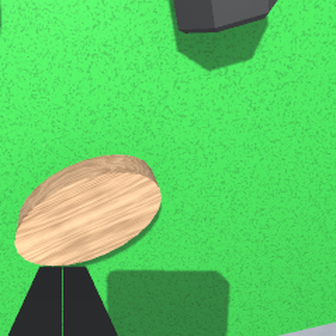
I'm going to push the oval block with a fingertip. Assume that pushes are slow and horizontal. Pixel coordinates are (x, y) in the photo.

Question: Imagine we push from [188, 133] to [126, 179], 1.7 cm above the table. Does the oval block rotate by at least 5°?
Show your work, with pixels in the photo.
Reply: In the photo, it goes mostly left.
The center of mass is at [85, 210].
The push's line passes through the center of mass.
Pushing left, through the center of mass, slides it with almost no turn.
Answer: No.
